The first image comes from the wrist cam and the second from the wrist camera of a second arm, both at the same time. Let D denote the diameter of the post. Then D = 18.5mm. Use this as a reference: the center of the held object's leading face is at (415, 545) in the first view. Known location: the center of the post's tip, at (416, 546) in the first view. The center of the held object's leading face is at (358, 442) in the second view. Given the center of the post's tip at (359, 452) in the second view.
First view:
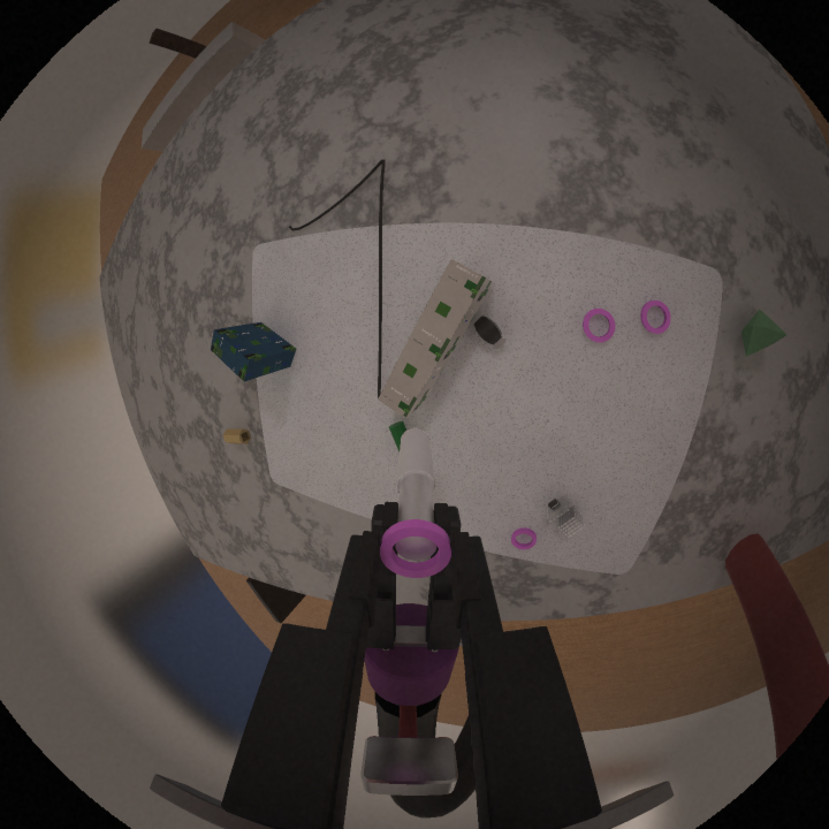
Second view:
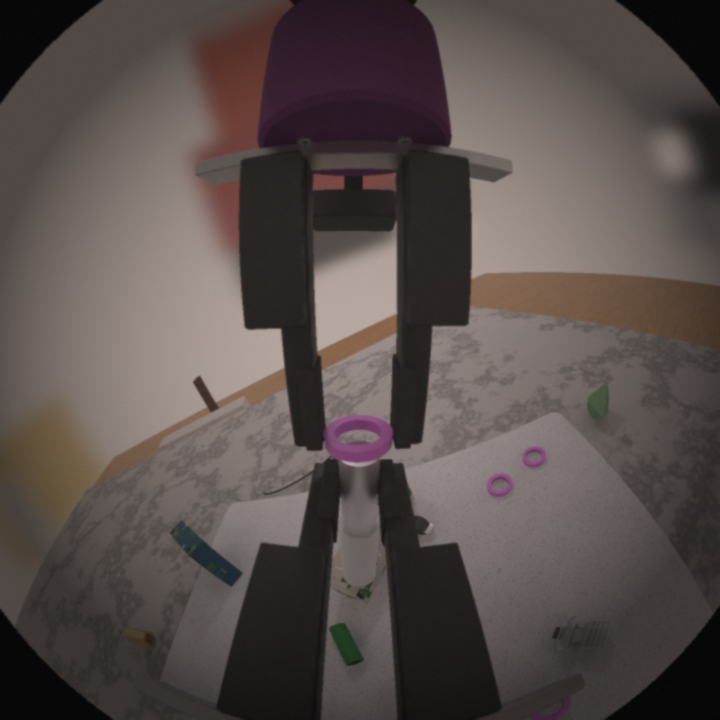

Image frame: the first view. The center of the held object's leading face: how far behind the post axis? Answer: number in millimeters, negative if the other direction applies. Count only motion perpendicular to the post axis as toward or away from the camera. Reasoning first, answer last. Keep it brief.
The first view: leading end at (415, 545), post at (416, 546)
The second view: leading end at (358, 442), post at (359, 452)
Let g be the gap along the axis, d the offset away from the first view's camera, and s the offset to the right in the first view
s ≈ -0.1 mm
In the first view it looks -0.3 mm out along the axis: 0.68 g + 0.73 d = -0.3
In the second view it looks 4.9 mm out along the axis: 0.78 g - 0.62 d + 0.02 s = 4.9
Solving: g = 3.4 mm, d = -3.6 mm
Answer: -3.6

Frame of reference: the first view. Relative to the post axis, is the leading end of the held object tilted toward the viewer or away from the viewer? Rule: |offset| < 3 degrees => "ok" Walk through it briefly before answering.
If it were straight, the held object would be seen about 43° from end-on
It's seen about 42° from end-on
Its tail end leans 43 - 42 = 1° toward the viewer, so its leading end points away from the viewer
Answer: ok

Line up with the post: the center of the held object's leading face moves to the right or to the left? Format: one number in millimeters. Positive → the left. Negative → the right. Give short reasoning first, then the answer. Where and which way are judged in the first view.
Leading end at (415, 545), post at (416, 546)
Gap along the axis ≈ 3.4 mm
Pushed straight on, it lands at (415, 540)
Its miss has a component of 0.3 px to the left
Scale that way ≈ 2.24 px/mm
Offset = 0.3 / 2.24 = 0.1 mm
Answer: -0.1

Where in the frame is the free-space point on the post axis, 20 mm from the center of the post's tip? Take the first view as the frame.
(416, 579)

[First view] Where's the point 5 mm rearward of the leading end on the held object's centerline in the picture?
(415, 553)

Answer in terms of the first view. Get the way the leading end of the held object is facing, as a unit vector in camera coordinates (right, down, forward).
[0.03, -0.29, 0.96]

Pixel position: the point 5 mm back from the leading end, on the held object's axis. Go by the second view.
(358, 432)

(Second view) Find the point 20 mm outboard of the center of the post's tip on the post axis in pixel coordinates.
(359, 414)

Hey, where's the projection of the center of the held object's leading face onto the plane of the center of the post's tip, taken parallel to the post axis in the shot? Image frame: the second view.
(358, 448)
